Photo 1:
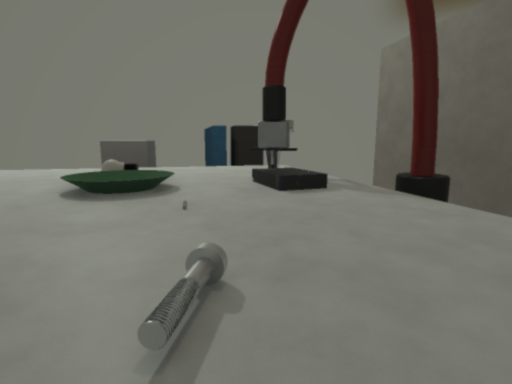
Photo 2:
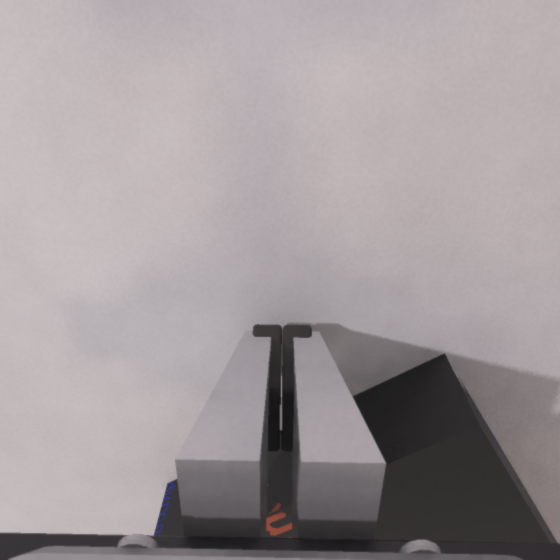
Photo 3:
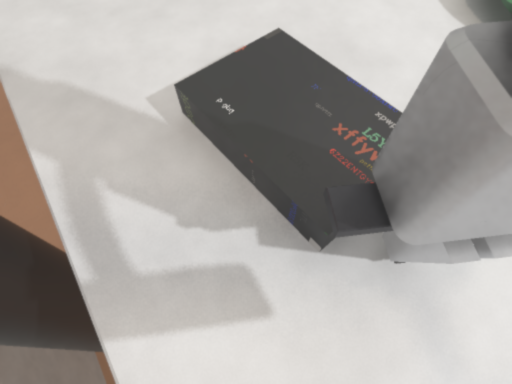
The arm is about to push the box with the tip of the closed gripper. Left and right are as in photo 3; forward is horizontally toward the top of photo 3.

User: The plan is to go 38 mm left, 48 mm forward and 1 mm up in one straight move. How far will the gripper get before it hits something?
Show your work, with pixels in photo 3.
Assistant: Path of the gripper's tip: [401, 247] to [319, 171]
Height above the table: 8 mm to 8 mm
After 12 mm, a finger hits the box at [370, 197].
Answer: About 12 mm
